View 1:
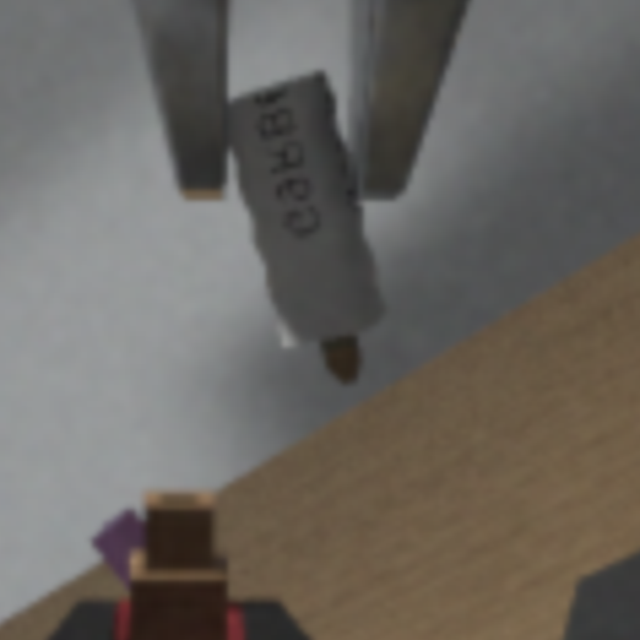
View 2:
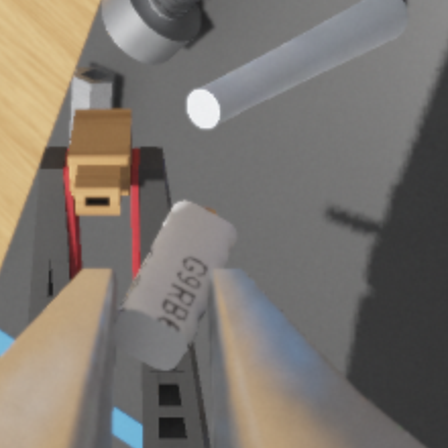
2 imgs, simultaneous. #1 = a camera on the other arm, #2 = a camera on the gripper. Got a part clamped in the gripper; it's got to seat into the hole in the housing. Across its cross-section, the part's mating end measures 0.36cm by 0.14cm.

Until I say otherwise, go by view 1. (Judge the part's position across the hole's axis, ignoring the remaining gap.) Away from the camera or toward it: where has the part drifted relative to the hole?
Away from it
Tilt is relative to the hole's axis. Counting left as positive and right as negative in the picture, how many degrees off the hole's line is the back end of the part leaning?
17.4°
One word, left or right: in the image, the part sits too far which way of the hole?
right
